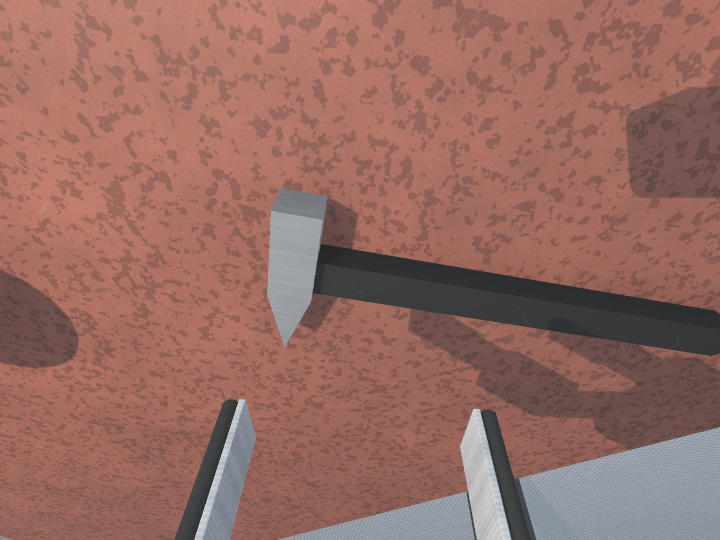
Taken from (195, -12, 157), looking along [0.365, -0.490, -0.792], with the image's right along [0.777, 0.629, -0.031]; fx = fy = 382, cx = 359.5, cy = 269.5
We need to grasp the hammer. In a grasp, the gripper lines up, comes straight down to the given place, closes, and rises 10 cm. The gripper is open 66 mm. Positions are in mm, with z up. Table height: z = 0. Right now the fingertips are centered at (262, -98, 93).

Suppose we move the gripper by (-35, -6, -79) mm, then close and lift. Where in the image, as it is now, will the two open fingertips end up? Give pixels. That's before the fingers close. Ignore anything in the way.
(220, 233) and (367, 238)

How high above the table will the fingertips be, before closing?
14 mm

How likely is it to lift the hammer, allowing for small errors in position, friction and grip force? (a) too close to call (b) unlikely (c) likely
c

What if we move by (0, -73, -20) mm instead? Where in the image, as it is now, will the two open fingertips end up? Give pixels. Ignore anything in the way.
(182, 445) and (331, 451)

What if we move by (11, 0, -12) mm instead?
(287, 399) and (480, 406)
